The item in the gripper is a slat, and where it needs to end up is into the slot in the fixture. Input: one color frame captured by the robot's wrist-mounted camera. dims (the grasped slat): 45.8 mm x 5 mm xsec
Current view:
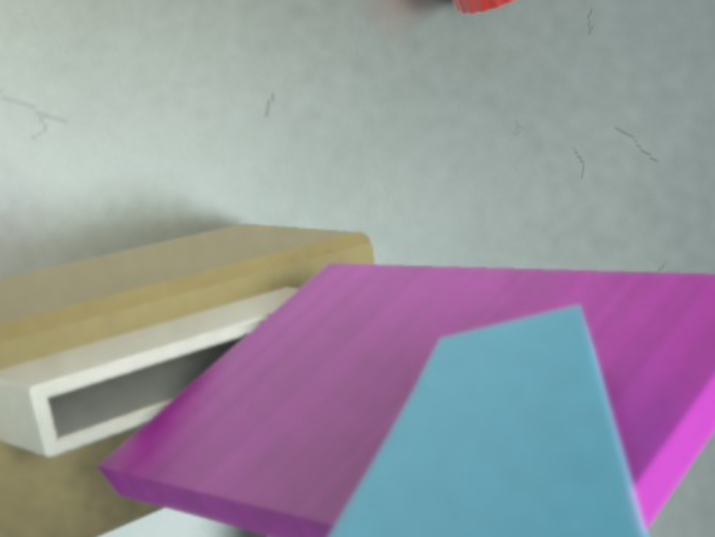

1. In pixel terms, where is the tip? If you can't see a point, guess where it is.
(230, 370)

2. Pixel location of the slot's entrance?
(210, 366)

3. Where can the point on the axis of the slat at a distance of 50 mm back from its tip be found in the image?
(506, 405)

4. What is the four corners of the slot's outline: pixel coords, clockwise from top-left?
(49, 398), (333, 308), (337, 341), (59, 439)

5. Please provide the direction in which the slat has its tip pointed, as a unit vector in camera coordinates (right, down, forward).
[-0.78, -0.12, 0.61]

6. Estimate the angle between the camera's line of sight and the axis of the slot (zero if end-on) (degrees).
36 degrees

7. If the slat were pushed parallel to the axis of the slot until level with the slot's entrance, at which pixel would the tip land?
(220, 368)

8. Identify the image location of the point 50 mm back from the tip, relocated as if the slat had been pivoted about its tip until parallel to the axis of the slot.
(508, 427)

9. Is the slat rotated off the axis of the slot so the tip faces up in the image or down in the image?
Down

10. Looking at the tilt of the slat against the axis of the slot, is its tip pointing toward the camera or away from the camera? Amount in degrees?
Away, 1 degree

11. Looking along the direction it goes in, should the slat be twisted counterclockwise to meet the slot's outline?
No.

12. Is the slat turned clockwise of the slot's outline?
No.

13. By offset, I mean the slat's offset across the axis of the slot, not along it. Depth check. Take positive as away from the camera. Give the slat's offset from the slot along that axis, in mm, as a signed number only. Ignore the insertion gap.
+2
